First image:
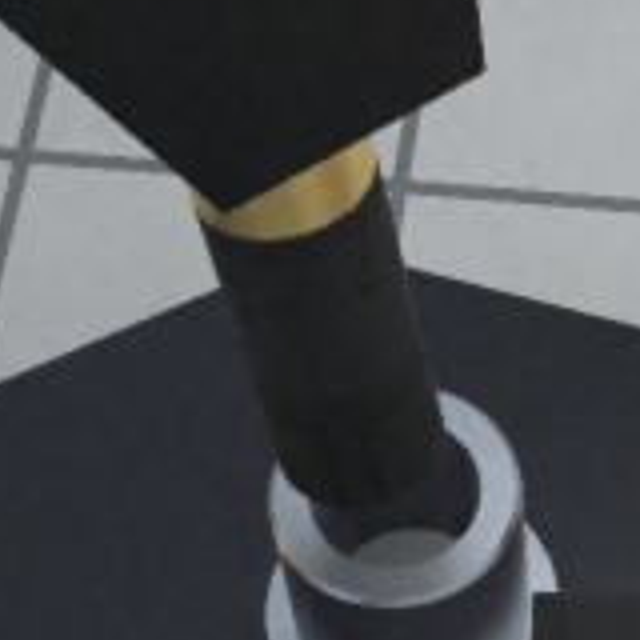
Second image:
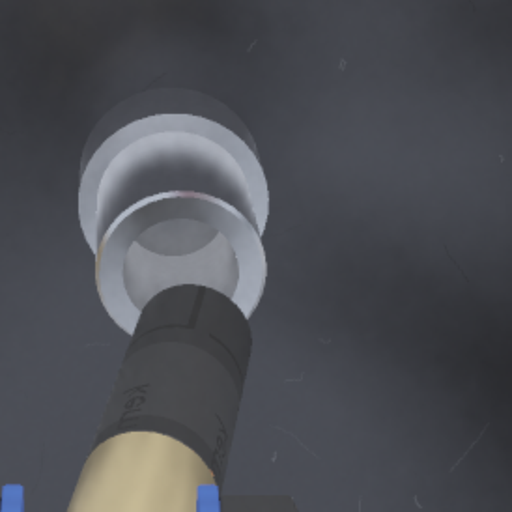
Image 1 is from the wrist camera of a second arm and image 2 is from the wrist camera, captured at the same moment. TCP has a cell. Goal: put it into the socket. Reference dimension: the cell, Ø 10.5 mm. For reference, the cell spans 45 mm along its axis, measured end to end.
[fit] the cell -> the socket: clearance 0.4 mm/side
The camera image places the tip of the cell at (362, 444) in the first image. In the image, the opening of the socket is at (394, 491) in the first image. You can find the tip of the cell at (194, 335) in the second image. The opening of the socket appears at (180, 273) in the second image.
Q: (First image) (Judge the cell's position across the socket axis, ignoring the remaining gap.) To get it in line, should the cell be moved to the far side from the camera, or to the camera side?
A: To the far side from the camera, 1.3 mm.
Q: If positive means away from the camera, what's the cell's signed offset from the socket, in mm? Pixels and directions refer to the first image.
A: -1.3 mm
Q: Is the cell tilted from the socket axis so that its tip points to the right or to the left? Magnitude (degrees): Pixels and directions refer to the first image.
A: 4.4 deg right
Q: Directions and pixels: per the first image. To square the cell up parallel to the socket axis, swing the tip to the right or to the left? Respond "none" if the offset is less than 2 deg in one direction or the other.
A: left
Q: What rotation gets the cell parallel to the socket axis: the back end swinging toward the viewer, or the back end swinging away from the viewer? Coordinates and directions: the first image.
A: toward
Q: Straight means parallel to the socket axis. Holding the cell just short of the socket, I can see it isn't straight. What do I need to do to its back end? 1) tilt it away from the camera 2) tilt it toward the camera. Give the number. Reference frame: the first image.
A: 2
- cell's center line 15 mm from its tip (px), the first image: (315, 282)
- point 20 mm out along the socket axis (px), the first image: (370, 328)
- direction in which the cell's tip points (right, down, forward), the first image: [0.09, 0.63, 0.77]
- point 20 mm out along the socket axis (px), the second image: (192, 378)
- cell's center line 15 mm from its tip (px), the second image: (168, 426)
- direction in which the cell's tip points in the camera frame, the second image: [0.20, -0.24, 0.95]
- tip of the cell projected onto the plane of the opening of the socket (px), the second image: (189, 291)
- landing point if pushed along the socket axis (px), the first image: (374, 512)
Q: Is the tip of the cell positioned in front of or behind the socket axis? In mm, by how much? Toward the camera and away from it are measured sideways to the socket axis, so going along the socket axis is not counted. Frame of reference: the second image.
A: 1.9 mm behind
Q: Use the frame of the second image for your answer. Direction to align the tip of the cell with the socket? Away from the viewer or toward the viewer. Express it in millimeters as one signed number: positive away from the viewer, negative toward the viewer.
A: -1.9
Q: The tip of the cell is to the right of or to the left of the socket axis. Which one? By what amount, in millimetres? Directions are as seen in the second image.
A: 0.6 mm right
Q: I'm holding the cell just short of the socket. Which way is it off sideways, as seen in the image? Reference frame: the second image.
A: Right.
